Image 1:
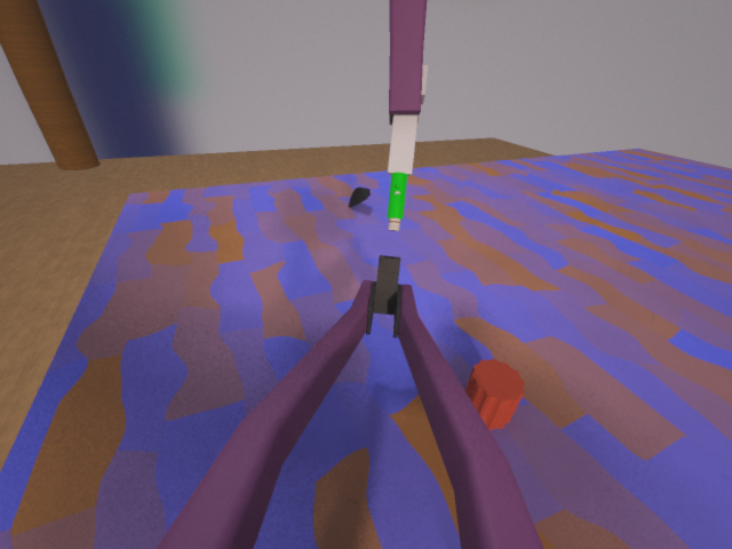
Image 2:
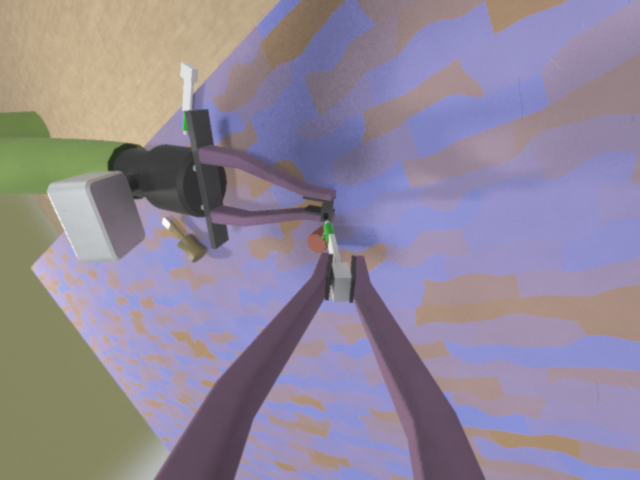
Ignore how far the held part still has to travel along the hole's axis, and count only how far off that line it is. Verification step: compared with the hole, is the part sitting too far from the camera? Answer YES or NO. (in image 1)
YES
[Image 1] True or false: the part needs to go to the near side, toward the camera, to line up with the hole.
True
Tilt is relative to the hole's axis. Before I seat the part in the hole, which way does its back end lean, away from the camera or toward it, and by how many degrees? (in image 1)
Away from the camera, by 11 degrees.
